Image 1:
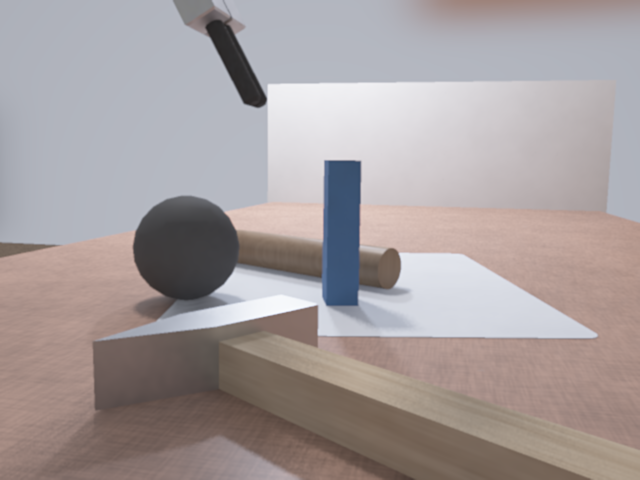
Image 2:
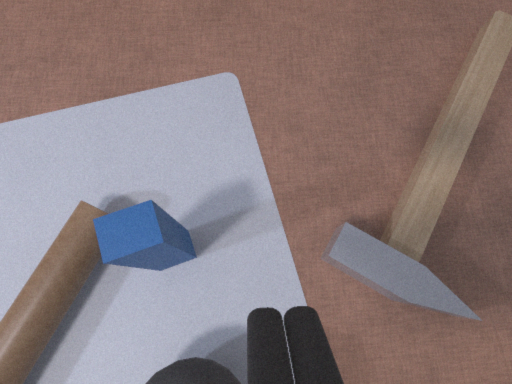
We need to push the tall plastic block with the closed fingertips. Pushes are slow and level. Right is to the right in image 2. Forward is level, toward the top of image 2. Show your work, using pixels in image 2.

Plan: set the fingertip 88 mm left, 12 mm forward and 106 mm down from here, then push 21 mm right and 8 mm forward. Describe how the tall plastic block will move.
Center of mass: (157, 242)
Path: (130, 279) to (164, 266)
Looking along the push, its line passes 9 mm right of the center of mass.
Pushing on the right turns it counterclockwise.
Answer: It slides, and turns counterclockwise by about 35° (seen from above).
